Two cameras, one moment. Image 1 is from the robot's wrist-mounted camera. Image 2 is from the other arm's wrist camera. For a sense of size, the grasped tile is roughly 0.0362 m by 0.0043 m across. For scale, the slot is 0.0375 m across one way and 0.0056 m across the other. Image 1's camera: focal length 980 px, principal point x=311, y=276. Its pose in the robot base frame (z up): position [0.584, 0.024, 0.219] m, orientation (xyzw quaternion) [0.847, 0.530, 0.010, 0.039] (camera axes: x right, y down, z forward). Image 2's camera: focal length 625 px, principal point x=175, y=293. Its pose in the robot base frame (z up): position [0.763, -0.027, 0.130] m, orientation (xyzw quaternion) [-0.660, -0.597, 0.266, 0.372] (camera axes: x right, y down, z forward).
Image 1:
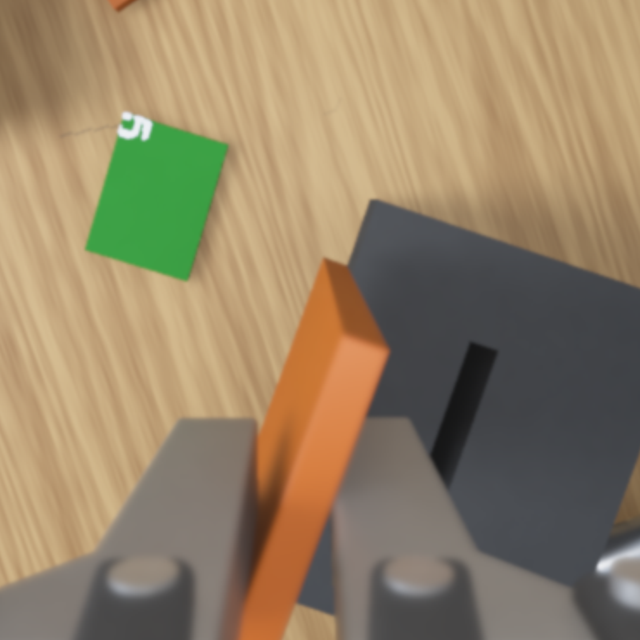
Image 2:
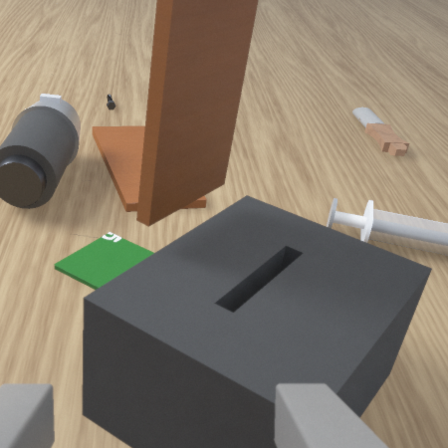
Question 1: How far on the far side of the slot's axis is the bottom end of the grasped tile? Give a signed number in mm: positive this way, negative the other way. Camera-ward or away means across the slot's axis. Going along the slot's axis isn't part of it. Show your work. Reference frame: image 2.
Image 2: tip at x=183, y=201, slot at x=262, y=276
Image 1: tip at x=299, y=356, slot at x=450, y=440
Let g be the gap along the axis, d the offset away from image 2's camera, and s the offset to the right in image 2
s ≈ -24.4 mm
In image 2 it looks 16.3 mm out along the axis: 0.84 g + 0.54 d + 0.05 s = 16.3
In image 1 it looks -24.3 mm out along the axis: 0.27 g - 0.93 d + 0.27 s = -24.3
Solving: g = 7.3 mm, d = 21.2 mm
Answer: 21.2
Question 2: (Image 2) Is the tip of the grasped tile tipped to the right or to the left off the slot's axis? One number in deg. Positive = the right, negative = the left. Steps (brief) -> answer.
Tip at x=183, y=201
50 mm back along its center line: x=209, y=16
If it were straight, that would be at x=204, y=14
The difference has a component of 5.9 px to the right
At about 4.2 px/mm, that's 5.9 / 4.2 = 1.4 mm
Its rear end leans asin(1.4 / 50) = 2° that way, so its tip points to the left
Answer: -2
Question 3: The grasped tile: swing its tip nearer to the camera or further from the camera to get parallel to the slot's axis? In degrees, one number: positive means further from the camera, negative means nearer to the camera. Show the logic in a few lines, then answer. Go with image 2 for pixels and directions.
If it were straight, the grasped tile would be seen about 63° from end-on
It's seen about 61° from end-on
Its rear end leans 63 - 61 = 2° nearer to the camera, so its tip points further from the camera
Answer: -2
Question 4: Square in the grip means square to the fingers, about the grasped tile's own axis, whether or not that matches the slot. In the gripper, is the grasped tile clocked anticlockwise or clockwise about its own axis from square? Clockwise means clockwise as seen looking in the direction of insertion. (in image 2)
clockwise
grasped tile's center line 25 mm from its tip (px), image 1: x=299, y=386
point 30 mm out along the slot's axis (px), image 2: x=284, y=170
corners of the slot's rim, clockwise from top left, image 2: x=214, y=303, x=286, y=245, x=303, y=253, x=233, y=312
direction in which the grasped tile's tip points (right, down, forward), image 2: [-0.12, 0.79, 0.61]
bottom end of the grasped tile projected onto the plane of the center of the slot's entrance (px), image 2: x=180, y=223
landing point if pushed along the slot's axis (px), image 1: x=301, y=350
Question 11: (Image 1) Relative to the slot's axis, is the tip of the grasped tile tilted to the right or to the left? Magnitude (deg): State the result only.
2 degrees left
